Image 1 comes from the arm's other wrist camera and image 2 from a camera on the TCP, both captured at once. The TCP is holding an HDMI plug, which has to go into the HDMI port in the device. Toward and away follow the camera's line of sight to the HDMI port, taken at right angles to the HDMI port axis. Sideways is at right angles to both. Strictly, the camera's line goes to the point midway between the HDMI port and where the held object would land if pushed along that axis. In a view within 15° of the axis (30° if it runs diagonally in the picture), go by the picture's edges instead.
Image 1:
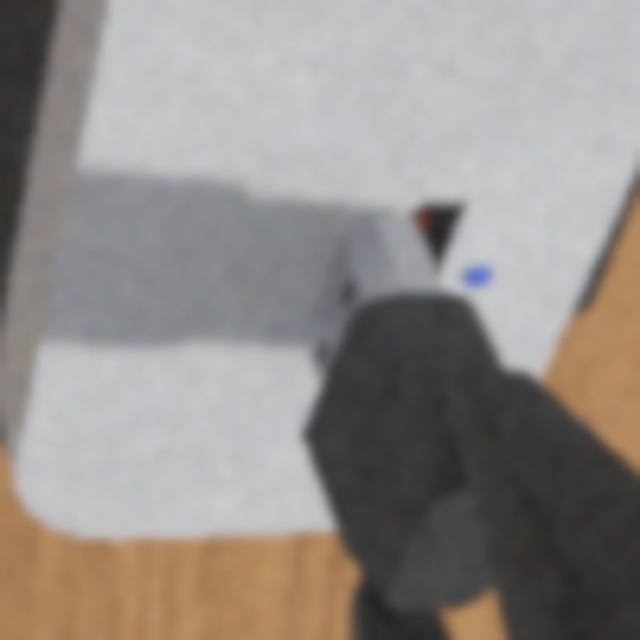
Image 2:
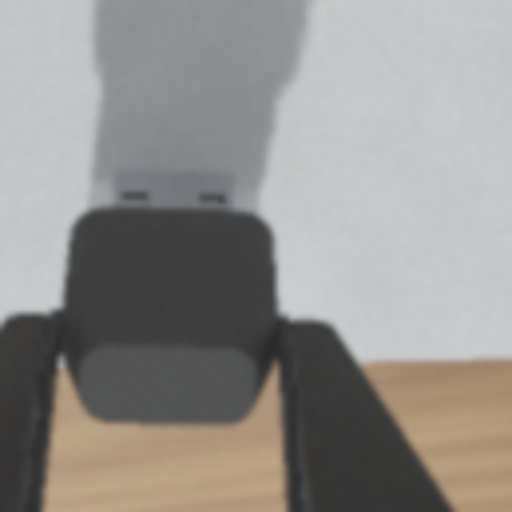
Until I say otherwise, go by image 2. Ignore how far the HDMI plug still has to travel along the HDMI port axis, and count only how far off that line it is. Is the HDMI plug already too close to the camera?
Yes
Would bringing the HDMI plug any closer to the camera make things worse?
Yes
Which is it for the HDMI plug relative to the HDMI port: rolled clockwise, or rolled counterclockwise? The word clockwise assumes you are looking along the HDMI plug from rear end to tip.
clockwise
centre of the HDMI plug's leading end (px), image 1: x=349, y=286
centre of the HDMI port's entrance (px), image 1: x=404, y=278
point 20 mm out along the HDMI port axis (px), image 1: x=491, y=472
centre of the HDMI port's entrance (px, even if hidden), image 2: x=177, y=232
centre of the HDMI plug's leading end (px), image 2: x=173, y=193
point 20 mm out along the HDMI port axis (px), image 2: x=174, y=376
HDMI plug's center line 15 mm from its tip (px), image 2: x=170, y=296
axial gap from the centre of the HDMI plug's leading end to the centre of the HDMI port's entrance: 0 mm
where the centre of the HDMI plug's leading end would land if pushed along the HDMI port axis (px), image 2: x=173, y=190
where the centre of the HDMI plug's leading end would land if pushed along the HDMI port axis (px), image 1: x=347, y=282
